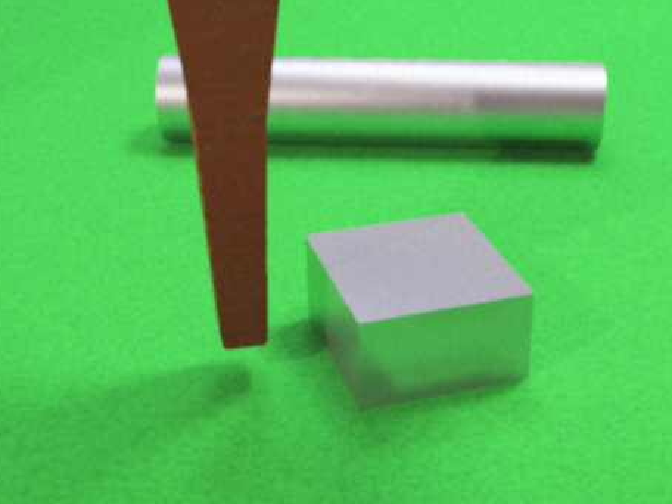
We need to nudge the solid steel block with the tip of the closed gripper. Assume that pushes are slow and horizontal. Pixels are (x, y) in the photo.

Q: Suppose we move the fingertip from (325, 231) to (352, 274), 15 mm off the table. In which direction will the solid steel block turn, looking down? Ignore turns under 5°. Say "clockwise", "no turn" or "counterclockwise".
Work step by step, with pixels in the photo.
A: In the photo, it goes mostly down.
The center of mass is at (414, 305). Projected to the push's height, it's at (414, 294).
The push's line passes left of the center of mass.
Pushing down, left of the center of mass, turns it counterclockwise.
Answer: counterclockwise
